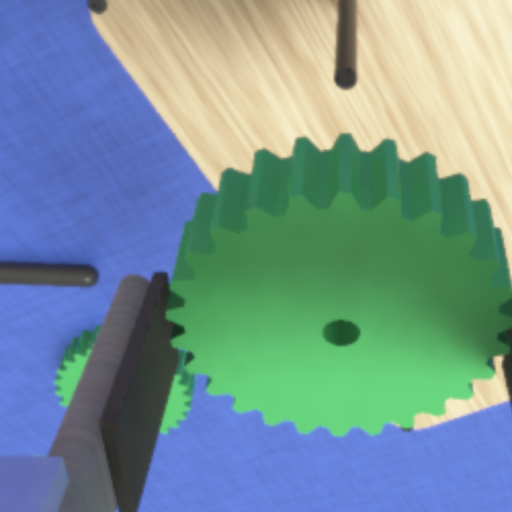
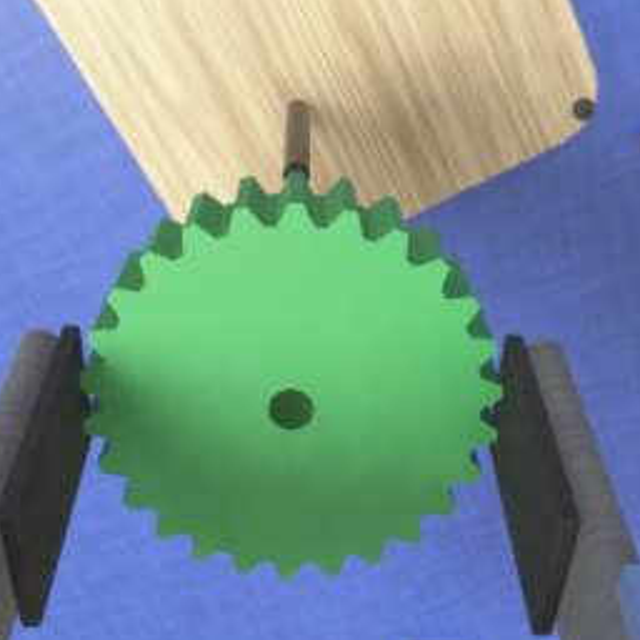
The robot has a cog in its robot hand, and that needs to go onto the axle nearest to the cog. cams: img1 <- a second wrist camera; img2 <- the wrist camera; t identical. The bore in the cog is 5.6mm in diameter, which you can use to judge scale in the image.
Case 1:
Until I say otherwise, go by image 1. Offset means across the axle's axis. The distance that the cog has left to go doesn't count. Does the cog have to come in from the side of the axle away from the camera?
No

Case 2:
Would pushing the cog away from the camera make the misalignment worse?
No

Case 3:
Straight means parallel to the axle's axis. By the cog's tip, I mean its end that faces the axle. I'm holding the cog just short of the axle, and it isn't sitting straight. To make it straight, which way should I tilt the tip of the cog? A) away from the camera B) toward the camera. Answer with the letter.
A
